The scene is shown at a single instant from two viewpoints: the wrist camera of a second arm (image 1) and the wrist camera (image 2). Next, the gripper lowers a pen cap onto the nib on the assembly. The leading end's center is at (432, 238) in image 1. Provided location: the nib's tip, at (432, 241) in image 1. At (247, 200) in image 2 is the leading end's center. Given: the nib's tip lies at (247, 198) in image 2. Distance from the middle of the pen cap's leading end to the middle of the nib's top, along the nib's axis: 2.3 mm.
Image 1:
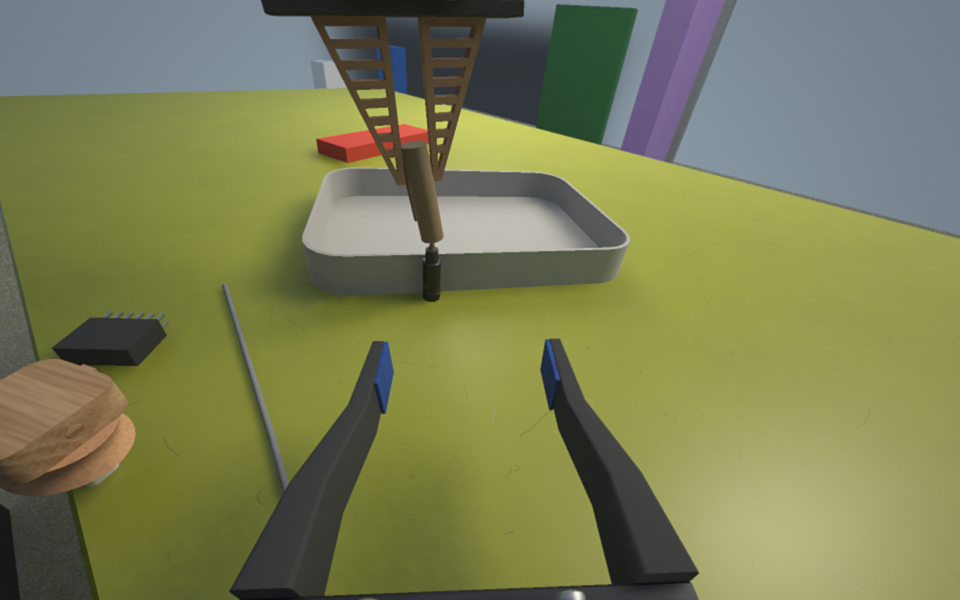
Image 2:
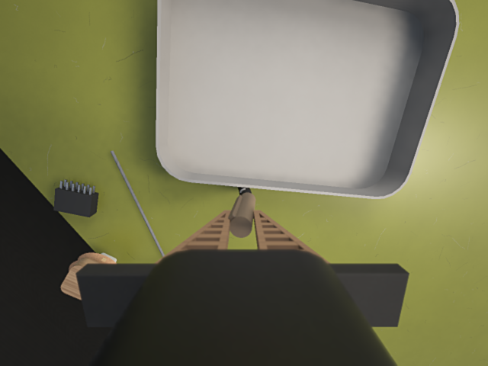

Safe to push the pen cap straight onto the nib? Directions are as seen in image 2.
No. Tilt the pen cap's back end 10 deg to the right and 5 deg further from the camera, pivoting on its leading end. Shift the pen cap 0.5 mm nearer to the camera. Then push it straight on.
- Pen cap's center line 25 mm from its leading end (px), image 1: (424, 197)
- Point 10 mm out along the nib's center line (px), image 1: (432, 225)
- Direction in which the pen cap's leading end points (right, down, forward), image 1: [0.10, 0.78, 0.61]
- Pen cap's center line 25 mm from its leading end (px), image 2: (244, 210)
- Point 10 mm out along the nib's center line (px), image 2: (248, 202)
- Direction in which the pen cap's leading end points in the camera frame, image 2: [0.10, -0.22, 0.97]
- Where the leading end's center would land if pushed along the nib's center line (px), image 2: (247, 199)
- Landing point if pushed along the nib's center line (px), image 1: (432, 241)
